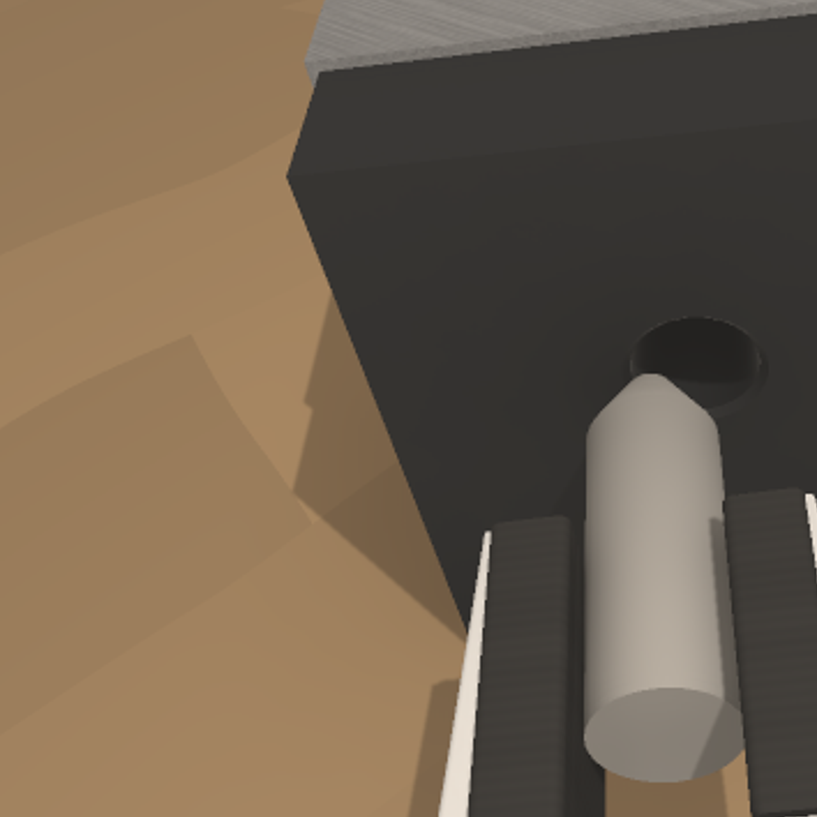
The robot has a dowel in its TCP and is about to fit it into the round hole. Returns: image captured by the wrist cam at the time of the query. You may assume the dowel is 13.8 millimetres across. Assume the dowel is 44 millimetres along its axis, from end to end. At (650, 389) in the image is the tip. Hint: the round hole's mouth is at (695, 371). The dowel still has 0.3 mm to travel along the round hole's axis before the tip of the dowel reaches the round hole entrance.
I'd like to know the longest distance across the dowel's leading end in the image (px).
43

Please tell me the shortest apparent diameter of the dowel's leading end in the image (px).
32

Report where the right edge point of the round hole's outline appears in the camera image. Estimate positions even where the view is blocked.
(760, 369)

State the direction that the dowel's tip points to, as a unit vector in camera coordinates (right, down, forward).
[-0.02, -0.66, 0.75]

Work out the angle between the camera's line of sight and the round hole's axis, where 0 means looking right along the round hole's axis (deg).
45

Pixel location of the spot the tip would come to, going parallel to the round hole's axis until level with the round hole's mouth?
(650, 387)

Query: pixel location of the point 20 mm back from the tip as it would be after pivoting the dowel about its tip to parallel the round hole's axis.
(650, 535)

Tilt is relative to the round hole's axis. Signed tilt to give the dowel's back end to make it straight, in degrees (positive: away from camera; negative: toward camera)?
+4°

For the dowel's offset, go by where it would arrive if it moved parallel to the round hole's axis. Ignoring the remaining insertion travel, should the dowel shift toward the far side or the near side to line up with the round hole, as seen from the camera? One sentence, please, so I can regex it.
It should shift toward the near side.

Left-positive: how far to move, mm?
-4.9 mm

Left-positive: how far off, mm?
4.9 mm

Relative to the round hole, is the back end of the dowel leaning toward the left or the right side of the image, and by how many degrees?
Toward the right side, 2 degrees

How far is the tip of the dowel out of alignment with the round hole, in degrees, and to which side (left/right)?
2 degrees, left
